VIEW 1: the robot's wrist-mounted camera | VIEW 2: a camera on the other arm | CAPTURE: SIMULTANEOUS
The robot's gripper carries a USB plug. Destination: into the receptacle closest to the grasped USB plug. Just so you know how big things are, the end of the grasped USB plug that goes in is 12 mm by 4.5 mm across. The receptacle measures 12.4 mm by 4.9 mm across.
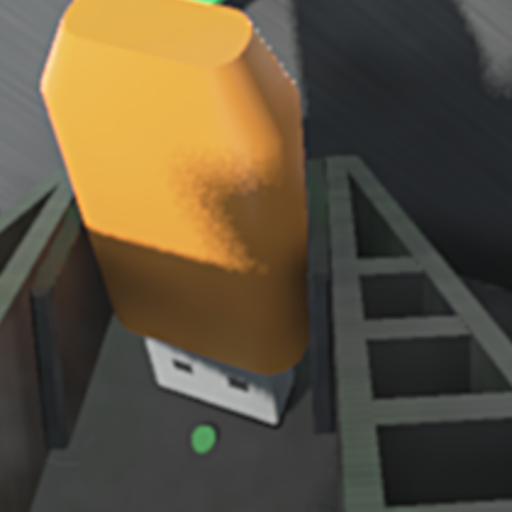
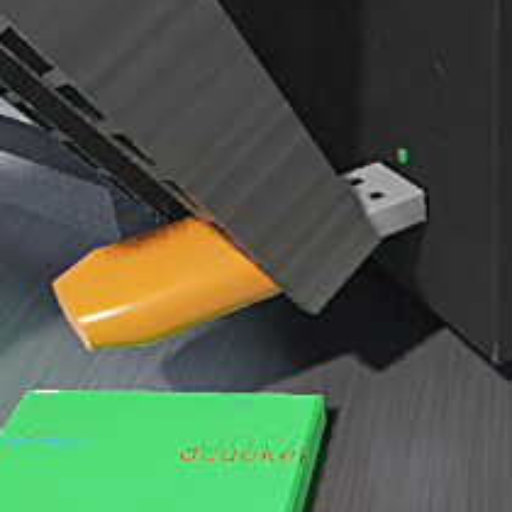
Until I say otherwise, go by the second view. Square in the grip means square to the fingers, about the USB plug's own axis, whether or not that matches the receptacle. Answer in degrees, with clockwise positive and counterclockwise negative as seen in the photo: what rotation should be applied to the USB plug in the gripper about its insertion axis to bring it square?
-21°
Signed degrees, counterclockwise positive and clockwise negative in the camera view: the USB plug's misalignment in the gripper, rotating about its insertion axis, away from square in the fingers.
-21°
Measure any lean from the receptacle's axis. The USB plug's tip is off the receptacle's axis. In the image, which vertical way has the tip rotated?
Up
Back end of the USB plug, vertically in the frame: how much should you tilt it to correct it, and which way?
4°, up
